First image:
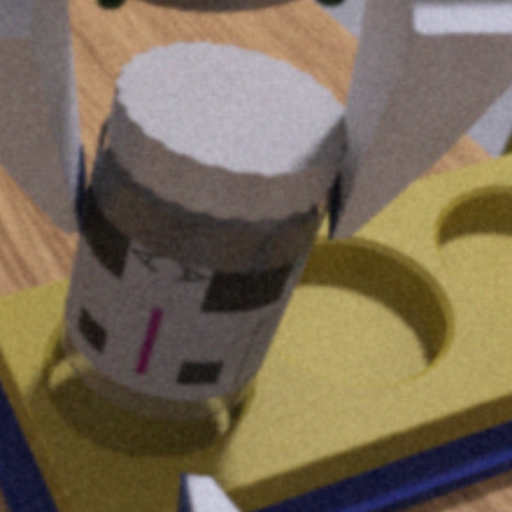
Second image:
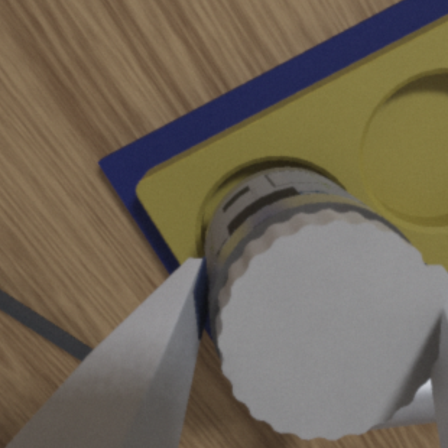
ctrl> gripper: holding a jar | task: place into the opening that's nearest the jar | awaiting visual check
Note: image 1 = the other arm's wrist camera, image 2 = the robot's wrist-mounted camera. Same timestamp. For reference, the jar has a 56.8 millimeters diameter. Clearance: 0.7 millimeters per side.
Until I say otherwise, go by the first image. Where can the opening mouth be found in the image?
[148, 368]

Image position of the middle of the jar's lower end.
[158, 347]

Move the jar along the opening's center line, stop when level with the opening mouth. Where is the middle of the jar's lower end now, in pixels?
[155, 367]

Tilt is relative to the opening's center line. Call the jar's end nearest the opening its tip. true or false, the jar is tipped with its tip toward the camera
true

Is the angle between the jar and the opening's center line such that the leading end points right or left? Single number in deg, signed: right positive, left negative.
-6.2

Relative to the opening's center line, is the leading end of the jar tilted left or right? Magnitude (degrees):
Left, 6.2°

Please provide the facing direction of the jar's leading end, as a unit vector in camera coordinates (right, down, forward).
[-0.13, 0.68, 0.72]

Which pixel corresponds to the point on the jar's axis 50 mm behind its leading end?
[202, 206]

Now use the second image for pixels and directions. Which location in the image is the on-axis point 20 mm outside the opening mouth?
[279, 257]

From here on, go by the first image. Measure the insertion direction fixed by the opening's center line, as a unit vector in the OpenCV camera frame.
[-0.01, 0.61, 0.79]

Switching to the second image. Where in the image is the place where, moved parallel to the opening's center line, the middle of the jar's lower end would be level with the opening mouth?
[283, 235]

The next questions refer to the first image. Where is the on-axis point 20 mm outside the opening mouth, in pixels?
[155, 323]

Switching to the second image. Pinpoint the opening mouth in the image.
[278, 236]

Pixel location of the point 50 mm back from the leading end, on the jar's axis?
[311, 291]

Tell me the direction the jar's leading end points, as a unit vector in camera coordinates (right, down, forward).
[-0.18, -0.19, 0.96]

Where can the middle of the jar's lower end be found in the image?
[284, 244]
